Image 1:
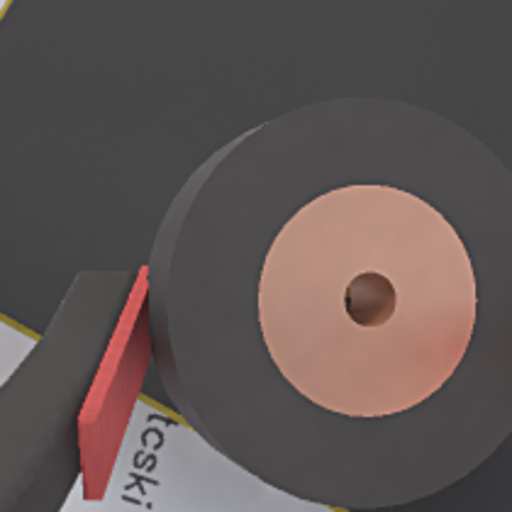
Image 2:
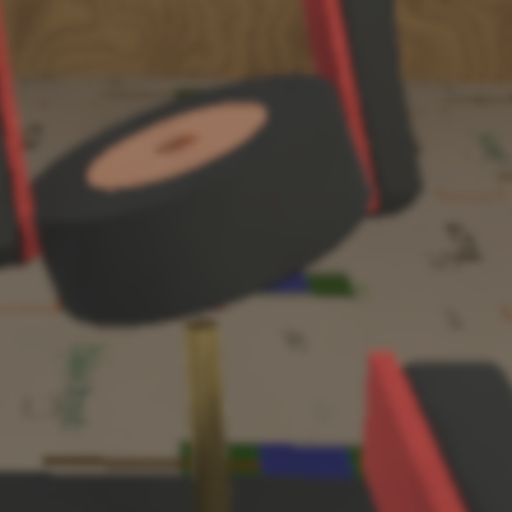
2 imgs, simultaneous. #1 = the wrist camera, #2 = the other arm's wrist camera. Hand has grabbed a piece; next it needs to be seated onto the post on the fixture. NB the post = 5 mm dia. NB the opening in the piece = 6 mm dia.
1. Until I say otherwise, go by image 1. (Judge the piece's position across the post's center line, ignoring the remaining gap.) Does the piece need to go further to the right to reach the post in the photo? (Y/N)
Y

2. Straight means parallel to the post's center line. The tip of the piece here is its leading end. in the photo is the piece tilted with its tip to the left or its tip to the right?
left

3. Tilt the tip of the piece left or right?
Right

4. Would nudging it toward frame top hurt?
No
